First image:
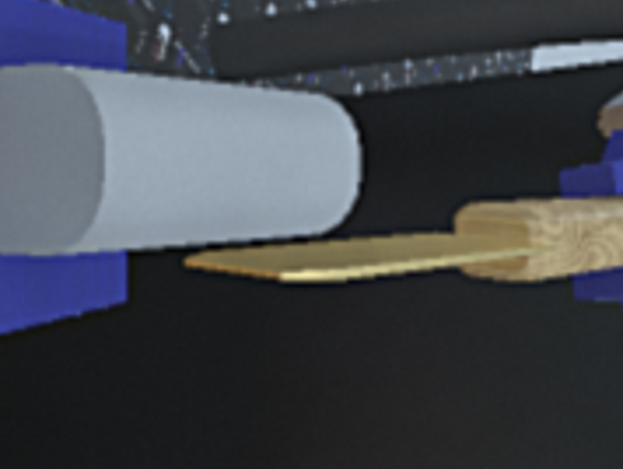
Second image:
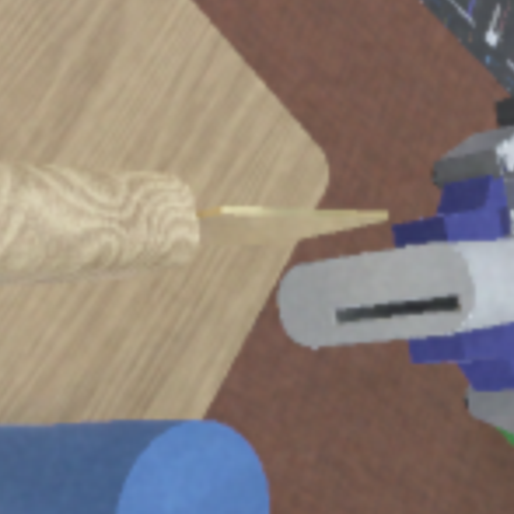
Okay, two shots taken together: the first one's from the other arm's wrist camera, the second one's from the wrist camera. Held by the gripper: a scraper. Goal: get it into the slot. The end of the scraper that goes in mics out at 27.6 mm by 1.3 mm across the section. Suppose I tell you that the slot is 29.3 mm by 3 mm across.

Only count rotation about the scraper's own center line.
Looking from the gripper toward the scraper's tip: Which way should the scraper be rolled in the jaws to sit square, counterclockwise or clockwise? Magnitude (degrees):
Clockwise, 11°
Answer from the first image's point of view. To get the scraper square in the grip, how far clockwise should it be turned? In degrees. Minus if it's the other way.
-11
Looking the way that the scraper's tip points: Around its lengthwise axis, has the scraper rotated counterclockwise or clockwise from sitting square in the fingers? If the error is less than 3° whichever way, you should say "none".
Counterclockwise
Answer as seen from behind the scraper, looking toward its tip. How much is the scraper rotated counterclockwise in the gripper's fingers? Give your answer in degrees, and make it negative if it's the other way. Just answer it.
11
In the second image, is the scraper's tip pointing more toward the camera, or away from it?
Away
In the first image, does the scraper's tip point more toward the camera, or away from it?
Toward
